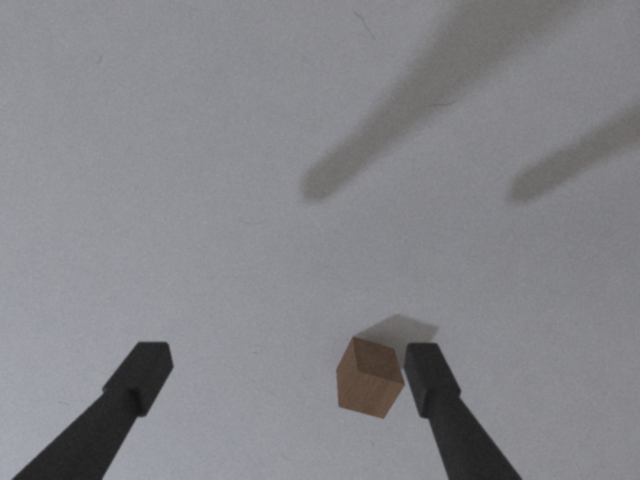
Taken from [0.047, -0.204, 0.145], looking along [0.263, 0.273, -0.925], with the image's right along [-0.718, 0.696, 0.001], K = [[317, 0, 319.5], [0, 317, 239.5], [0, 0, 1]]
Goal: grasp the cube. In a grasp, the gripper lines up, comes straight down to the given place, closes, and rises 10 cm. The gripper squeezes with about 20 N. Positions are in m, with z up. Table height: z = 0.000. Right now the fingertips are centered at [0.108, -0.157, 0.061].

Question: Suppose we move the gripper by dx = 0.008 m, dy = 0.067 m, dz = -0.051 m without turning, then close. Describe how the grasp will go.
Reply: It's held firmly, and lifts cleanly.

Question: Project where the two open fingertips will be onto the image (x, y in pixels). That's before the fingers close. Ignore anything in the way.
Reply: [304, 365] and [446, 366]
